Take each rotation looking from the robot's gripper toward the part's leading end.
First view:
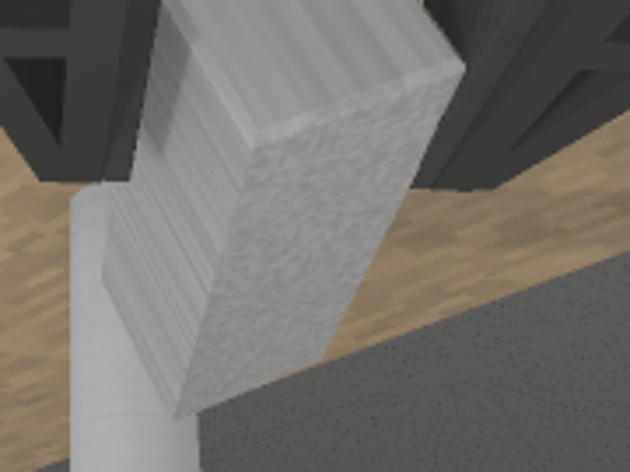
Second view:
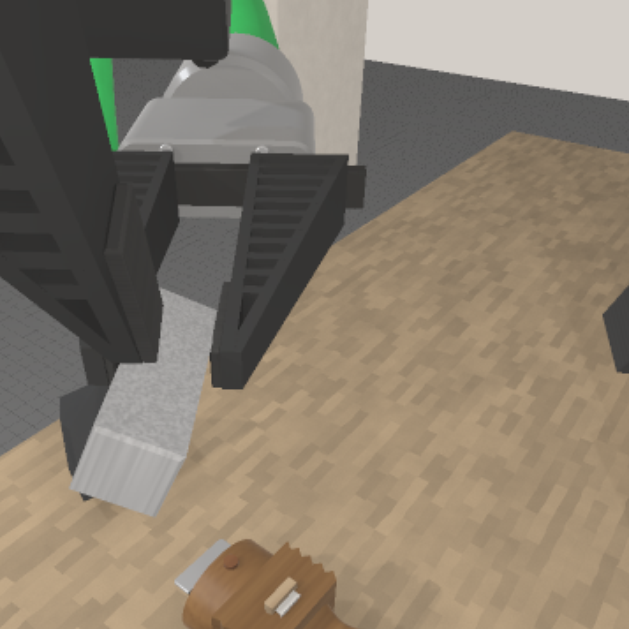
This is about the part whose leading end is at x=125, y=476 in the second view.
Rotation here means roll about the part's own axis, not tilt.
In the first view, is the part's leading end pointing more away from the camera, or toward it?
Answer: Away

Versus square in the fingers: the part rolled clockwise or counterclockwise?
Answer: Counterclockwise

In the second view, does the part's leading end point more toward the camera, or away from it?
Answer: Toward

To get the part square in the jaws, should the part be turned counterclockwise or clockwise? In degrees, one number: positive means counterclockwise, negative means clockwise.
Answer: -24
